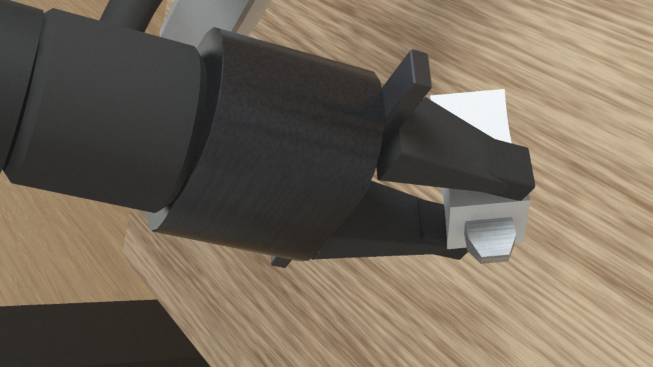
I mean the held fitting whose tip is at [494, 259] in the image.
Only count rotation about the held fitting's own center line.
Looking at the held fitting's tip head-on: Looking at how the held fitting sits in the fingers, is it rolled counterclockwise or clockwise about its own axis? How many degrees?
Counterclockwise, 27.1°

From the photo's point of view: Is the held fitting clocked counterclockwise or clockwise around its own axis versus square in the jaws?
Counterclockwise

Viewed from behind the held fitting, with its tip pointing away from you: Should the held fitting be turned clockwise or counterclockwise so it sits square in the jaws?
Counterclockwise
